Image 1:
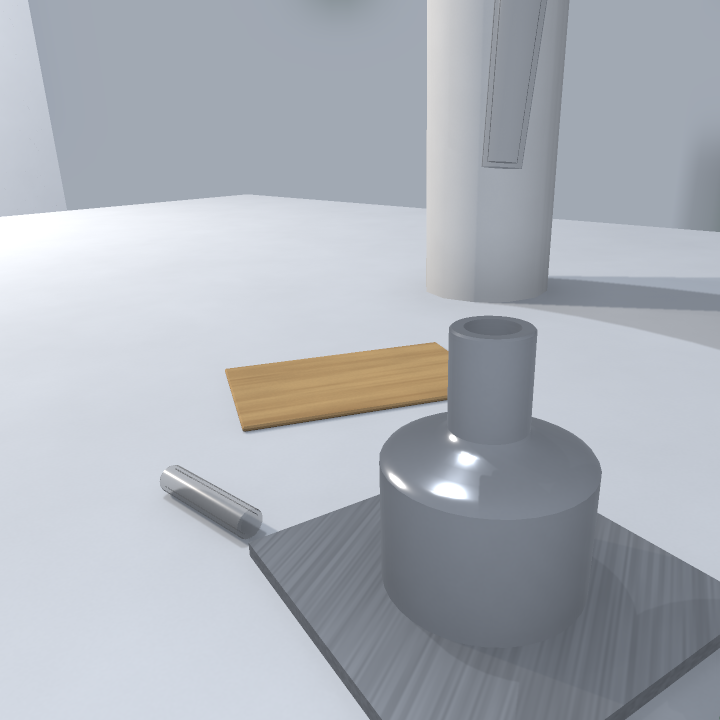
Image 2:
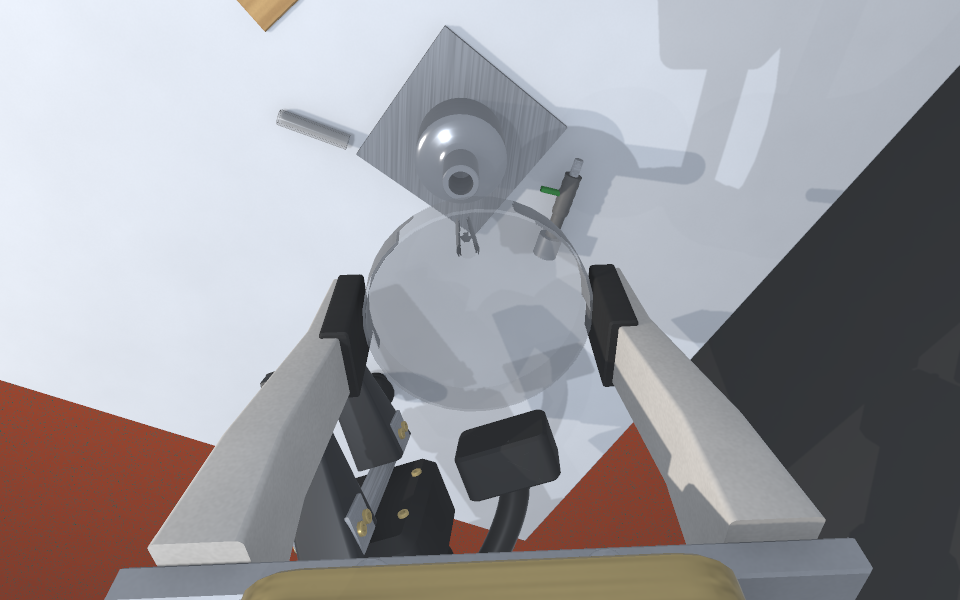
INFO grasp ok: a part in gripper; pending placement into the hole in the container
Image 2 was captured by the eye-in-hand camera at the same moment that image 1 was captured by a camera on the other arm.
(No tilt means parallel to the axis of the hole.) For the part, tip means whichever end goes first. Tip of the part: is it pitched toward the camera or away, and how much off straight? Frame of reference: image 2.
Away, 6°
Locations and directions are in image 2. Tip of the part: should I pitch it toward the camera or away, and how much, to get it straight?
Toward, 6°
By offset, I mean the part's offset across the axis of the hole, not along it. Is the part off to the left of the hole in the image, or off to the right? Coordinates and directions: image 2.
It's off to the right.
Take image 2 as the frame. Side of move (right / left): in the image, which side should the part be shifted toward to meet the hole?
Left
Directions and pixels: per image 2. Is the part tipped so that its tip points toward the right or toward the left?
Its tip points toward the left.
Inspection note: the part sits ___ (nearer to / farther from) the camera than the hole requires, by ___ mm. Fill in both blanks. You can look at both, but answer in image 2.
Farther from, 5 mm
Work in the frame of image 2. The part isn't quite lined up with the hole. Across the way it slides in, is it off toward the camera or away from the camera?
away
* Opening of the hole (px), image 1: (492, 326)
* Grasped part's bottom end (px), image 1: (501, 167)
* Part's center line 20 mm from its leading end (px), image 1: (517, 23)
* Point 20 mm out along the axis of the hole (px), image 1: (497, 209)
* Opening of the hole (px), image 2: (460, 183)
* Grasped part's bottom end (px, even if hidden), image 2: (463, 223)
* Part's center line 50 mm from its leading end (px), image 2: (473, 281)
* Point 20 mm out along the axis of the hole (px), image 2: (460, 204)
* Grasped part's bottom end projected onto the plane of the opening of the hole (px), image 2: (463, 193)
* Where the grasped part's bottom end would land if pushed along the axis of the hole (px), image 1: (494, 334)
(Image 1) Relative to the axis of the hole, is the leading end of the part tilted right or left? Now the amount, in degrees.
Left, 4°
